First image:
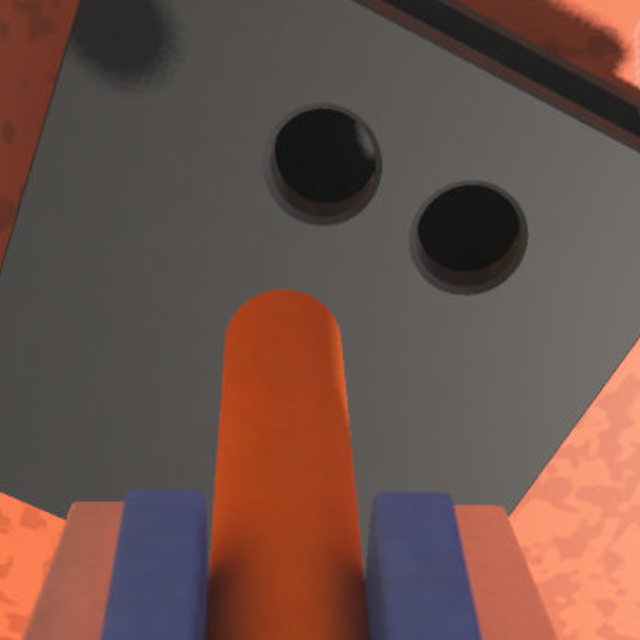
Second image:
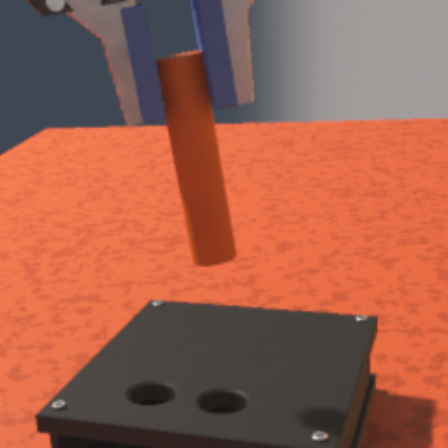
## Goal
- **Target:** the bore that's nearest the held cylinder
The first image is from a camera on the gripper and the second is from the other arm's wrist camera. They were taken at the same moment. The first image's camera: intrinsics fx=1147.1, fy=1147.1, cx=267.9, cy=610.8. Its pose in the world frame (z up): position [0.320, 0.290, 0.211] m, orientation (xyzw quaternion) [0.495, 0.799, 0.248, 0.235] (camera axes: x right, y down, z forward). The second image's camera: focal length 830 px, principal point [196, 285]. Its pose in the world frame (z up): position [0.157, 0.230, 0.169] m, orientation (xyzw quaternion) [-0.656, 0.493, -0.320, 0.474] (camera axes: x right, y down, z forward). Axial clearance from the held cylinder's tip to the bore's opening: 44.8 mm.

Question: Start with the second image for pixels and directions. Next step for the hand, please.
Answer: Tilt the held cylinder's rear end 7° right, pivoting on its tip. Shift the held cylinder 5.4 mm closer to the camera. Then slide it straight in.
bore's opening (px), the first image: [321, 166]
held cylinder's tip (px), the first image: [282, 344]
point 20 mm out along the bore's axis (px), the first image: [307, 218]
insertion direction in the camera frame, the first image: [0.13, -0.63, 0.77]
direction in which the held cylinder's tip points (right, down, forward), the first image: [0.00, -0.64, 0.77]
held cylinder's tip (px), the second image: [214, 258]
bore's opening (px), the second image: [222, 400]
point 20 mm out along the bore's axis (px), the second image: [220, 341]
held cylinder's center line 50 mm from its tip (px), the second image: [184, 89]
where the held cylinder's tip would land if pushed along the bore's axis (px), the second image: [220, 392]
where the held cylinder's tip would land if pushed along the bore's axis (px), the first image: [320, 204]
